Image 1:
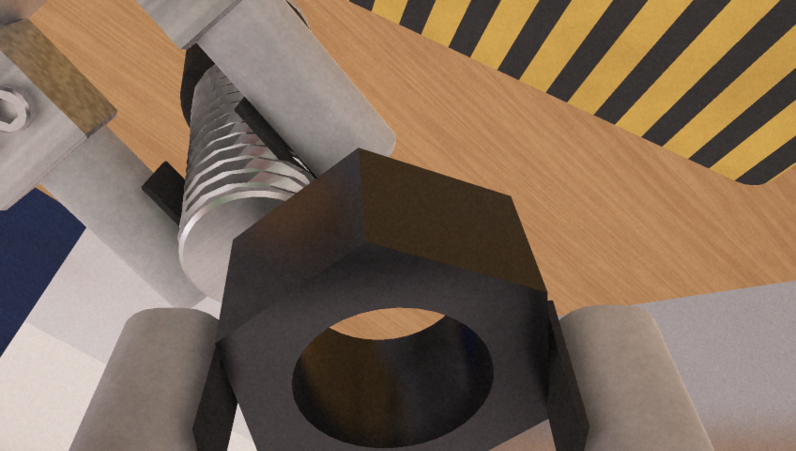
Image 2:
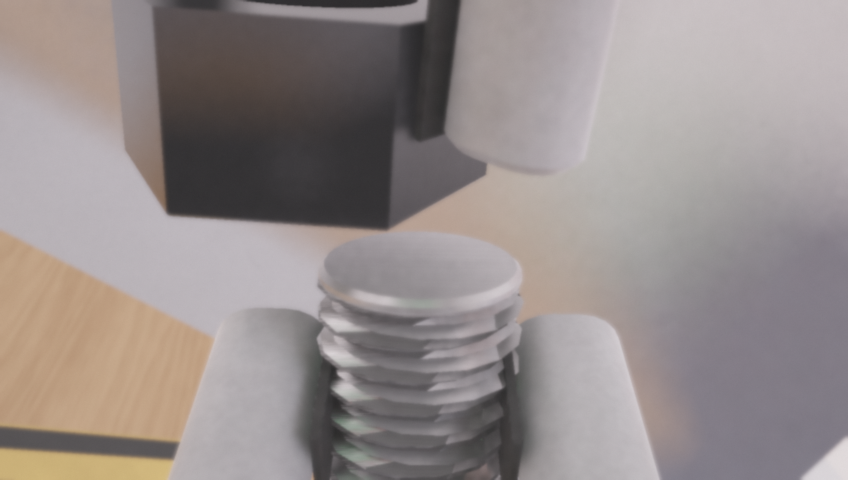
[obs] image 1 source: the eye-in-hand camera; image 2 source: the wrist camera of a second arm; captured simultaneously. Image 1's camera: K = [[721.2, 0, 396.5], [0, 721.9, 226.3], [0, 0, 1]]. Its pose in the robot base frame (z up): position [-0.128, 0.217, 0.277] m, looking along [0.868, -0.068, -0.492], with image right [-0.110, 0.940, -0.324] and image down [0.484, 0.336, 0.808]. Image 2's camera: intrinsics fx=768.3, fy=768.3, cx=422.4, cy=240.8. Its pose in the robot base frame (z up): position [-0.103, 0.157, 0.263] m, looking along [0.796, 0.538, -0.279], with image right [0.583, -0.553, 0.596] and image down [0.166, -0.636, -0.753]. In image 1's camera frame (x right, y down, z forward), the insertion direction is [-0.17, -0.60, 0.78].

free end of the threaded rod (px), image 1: x=257, y=255
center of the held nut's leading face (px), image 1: x=383, y=277
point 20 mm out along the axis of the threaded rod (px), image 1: x=261, y=377
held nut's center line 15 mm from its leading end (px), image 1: x=392, y=369
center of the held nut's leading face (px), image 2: x=306, y=165
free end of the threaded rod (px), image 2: x=420, y=261
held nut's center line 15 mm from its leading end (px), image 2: x=307, y=14
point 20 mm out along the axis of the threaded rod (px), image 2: x=425, y=43
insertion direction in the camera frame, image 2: [-0.02, 0.95, 0.33]
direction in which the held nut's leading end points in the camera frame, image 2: [-0.07, 0.91, 0.40]
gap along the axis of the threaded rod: 6.9 mm
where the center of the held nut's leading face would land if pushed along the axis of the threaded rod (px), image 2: x=308, y=229
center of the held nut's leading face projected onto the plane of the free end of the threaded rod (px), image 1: x=374, y=242

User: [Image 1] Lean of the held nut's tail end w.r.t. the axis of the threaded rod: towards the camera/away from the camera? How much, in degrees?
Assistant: towards, 2°

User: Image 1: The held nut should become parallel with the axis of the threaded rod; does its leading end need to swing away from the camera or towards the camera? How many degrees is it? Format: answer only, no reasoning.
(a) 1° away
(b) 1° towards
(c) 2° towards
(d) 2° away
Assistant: c

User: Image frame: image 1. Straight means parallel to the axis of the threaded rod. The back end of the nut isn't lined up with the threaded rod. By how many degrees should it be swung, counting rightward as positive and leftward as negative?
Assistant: +5°

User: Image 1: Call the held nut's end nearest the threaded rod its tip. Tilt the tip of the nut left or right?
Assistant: Left

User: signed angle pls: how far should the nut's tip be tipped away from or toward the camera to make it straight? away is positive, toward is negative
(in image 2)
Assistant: -5°

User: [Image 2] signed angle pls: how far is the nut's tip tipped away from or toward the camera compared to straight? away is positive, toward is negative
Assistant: +5°

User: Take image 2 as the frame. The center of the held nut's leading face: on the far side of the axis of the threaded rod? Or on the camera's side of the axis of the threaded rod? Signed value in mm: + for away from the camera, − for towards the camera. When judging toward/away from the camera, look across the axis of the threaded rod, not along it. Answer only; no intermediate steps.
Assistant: 10.0
